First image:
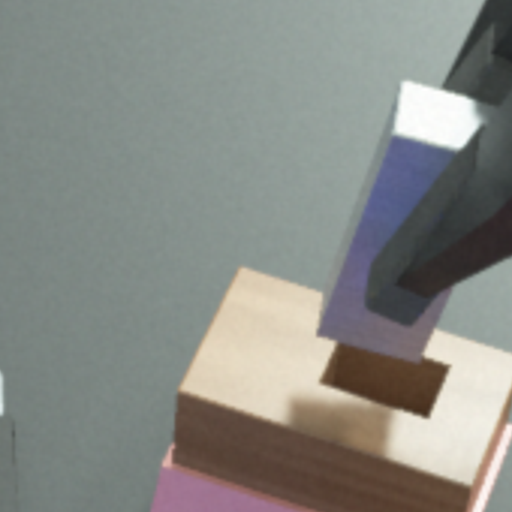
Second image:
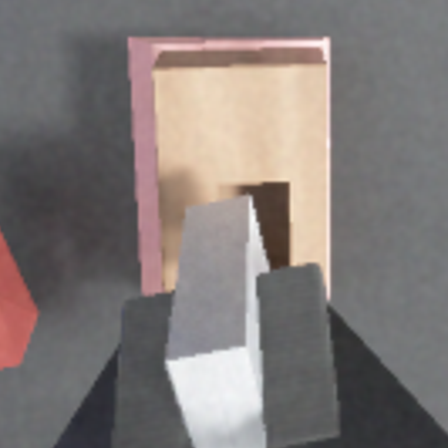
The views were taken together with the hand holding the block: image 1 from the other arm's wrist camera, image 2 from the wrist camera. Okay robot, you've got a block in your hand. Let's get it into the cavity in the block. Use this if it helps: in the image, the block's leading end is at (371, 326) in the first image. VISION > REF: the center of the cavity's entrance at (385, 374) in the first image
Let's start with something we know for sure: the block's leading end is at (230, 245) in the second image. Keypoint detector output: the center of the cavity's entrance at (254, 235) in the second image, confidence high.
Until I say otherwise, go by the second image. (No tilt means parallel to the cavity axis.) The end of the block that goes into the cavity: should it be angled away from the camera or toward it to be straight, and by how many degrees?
Away from the camera, 8°

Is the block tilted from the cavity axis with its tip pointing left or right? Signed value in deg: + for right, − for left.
0

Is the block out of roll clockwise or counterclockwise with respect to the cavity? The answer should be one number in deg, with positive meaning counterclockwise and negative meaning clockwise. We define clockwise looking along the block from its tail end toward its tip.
12

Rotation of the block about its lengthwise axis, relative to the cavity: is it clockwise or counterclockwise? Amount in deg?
counterclockwise, 12°

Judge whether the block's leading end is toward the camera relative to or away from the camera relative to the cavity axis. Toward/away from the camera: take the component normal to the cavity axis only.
toward
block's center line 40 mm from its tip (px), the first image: (455, 121)
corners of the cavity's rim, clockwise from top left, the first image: (342, 329), (452, 365), (429, 420), (317, 383)
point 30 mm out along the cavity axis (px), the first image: (414, 222)
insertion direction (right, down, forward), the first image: [-0.08, 0.55, 0.83]
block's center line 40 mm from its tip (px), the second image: (221, 410)
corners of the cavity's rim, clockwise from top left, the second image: (216, 183), (289, 182), (291, 285), (220, 286)
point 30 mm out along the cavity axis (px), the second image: (253, 308)
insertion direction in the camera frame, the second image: [0.04, -0.29, 0.96]
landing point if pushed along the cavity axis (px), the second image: (232, 219)
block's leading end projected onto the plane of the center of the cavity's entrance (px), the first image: (360, 385)
